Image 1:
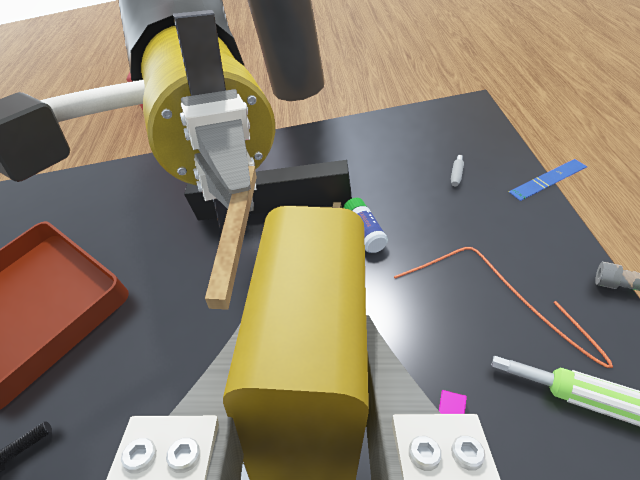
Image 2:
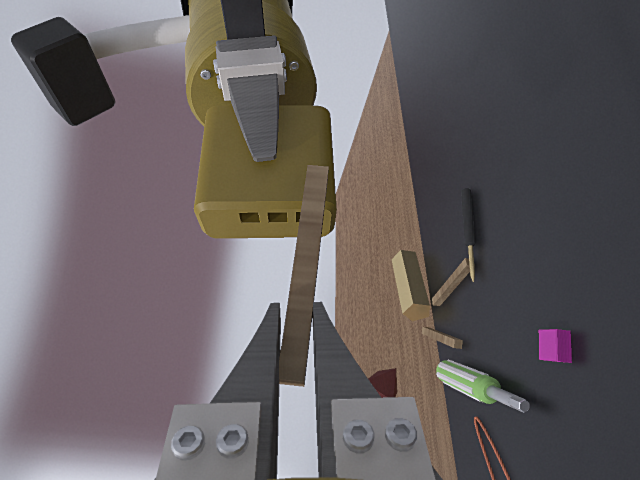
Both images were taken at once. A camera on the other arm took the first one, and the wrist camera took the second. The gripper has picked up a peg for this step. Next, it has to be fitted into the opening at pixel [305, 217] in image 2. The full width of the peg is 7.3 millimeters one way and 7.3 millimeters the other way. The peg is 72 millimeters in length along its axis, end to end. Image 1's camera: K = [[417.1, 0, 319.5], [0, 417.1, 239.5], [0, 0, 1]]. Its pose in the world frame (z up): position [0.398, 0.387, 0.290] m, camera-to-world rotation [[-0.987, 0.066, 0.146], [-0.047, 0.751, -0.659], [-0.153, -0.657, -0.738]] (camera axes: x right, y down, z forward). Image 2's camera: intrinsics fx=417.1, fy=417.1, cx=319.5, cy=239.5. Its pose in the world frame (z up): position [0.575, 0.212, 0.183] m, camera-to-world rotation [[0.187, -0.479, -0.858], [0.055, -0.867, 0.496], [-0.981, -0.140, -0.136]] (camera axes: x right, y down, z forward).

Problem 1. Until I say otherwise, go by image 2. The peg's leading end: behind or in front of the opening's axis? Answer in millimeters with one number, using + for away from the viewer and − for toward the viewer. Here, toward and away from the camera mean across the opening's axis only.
-31
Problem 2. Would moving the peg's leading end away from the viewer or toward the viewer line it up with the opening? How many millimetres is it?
away, 31 mm
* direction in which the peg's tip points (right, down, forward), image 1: [-0.05, 0.78, -0.63]
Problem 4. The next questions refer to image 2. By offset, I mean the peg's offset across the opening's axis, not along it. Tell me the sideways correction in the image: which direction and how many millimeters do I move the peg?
Left, 5 mm
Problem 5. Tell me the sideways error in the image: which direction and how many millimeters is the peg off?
Right, 5 mm
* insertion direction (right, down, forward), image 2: [-0.04, -0.88, 0.48]
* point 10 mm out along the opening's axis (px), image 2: (306, 238)
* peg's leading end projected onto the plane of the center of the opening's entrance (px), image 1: (216, 305)
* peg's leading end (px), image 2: (317, 172)
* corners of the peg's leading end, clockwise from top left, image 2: (307, 164), (328, 166), (327, 179), (307, 177)
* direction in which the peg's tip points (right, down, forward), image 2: [0.10, -0.86, 0.49]
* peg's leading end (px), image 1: (216, 304)
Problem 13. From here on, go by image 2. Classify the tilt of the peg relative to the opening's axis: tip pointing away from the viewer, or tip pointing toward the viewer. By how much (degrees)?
away, 1 degree
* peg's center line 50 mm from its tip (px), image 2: (300, 305)
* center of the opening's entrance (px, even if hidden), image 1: (300, 303)
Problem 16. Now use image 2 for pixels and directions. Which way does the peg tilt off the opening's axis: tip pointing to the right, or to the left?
right
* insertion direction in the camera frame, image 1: [-0.06, 0.69, -0.72]
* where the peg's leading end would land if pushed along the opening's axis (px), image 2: (317, 170)
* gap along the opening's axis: 1 mm
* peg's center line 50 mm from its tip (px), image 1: (240, 205)
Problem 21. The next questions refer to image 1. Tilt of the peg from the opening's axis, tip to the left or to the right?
right
